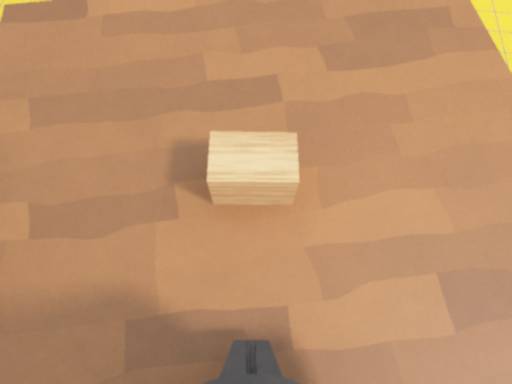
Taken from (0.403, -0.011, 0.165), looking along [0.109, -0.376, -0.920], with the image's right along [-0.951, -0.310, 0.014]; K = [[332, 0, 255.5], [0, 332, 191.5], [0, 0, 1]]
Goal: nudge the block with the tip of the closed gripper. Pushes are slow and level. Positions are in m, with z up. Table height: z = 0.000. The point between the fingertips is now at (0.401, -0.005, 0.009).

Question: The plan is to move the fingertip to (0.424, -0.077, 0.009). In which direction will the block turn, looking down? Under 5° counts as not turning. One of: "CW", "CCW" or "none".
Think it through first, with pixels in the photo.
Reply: The push goes from (251, 348) to (252, 187).
In the photo, it goes mostly up.
The center of mass is at (253, 170).
The push's line passes through the center of mass.
Pushing up, through the center of mass, slides it with almost no turn.
Answer: none
